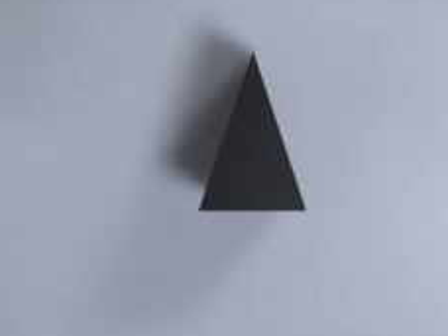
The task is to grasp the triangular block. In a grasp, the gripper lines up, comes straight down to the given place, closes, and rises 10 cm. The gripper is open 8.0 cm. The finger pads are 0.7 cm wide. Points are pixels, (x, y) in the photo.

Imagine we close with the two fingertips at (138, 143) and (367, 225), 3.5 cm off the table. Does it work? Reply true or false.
true
